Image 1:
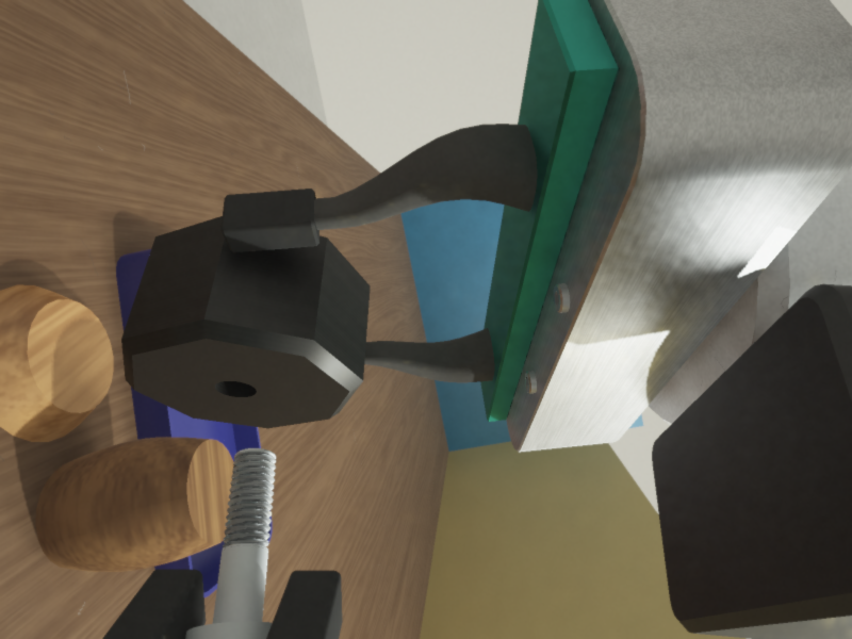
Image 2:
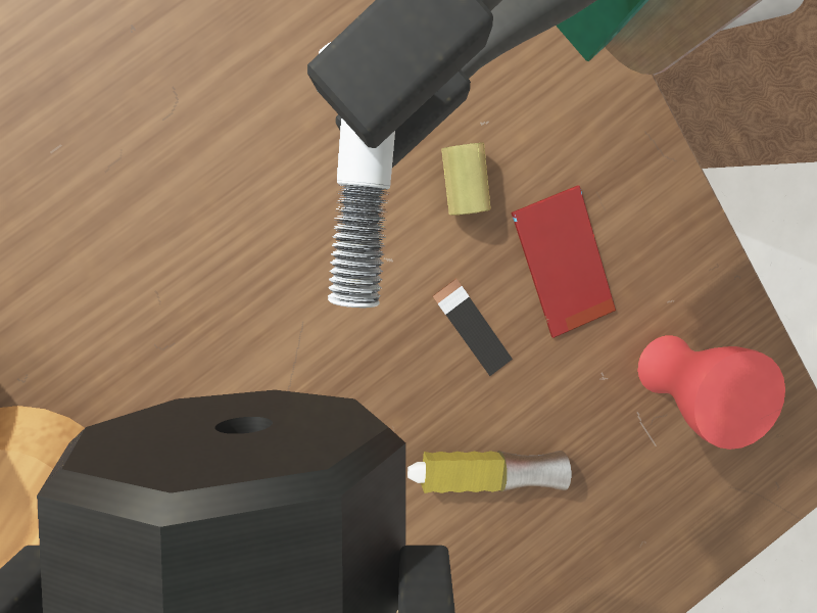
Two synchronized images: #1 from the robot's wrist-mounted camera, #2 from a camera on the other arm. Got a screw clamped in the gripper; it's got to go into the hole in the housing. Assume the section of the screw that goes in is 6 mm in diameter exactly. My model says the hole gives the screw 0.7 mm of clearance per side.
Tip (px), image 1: [255, 456]
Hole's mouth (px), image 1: [235, 389]
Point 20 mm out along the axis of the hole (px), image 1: [213, 500]
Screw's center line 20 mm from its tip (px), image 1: [239, 609]
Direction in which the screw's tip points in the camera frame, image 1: [-0.08, -0.79, 0.61]
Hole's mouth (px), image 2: [244, 424]
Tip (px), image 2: [353, 302]
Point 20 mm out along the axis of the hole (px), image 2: [240, 276]
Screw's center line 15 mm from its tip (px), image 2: [365, 167]
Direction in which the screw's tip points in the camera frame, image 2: [-0.10, 0.98, 0.16]
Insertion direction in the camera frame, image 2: [0.00, 1.00, 0.07]
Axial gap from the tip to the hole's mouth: 0.0175 m
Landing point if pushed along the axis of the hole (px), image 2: [355, 453]
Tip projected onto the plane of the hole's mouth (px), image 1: [273, 349]
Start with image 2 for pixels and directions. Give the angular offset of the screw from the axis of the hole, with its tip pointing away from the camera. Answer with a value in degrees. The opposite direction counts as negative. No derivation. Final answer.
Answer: 6
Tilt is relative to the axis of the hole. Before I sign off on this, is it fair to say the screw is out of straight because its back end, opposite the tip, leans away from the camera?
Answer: No
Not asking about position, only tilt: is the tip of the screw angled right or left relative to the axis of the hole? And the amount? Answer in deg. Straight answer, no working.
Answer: Left, 4°
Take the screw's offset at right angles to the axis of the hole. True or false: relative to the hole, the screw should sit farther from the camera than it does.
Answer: True
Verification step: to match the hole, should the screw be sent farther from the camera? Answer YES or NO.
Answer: YES
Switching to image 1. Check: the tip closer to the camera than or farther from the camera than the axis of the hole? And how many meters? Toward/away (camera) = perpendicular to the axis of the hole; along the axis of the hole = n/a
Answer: Closer, 0.0187 m
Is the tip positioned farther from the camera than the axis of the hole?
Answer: No
